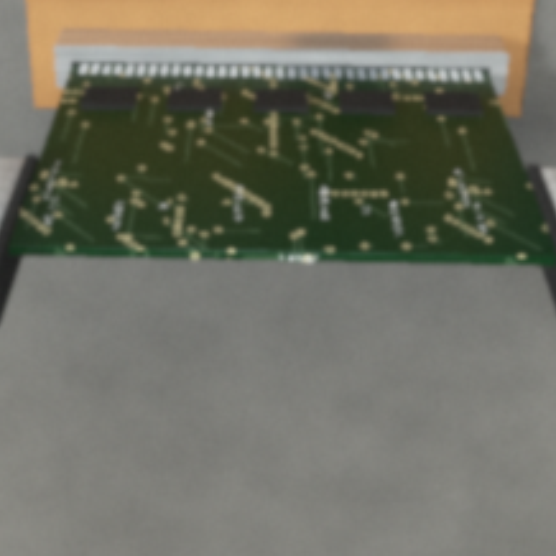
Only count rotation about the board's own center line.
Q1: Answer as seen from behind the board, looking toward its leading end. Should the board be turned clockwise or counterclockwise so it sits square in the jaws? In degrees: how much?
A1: 0°

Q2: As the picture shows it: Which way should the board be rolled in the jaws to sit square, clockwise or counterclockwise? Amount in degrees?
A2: 0°
